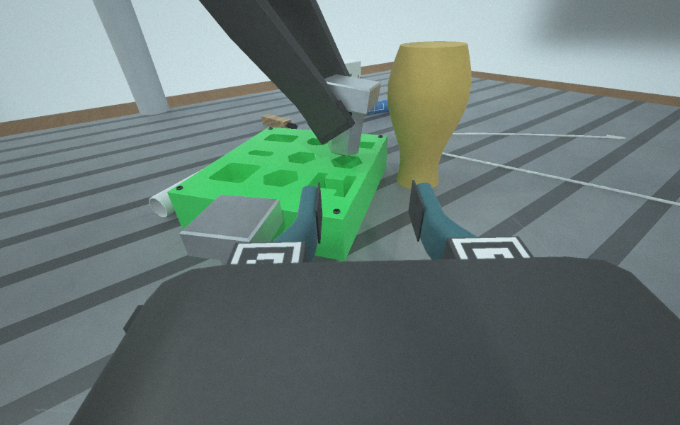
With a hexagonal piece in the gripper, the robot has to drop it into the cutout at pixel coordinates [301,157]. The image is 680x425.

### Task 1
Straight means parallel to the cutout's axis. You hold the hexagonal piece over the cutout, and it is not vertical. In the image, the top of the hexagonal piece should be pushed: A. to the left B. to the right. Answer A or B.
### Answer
A
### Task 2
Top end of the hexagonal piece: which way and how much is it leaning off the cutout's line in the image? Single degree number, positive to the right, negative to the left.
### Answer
8°
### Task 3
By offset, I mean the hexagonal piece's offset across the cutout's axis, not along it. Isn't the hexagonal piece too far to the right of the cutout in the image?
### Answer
Yes
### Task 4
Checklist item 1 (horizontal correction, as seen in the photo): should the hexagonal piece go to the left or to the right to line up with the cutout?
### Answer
Left
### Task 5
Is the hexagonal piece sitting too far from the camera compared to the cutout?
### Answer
No
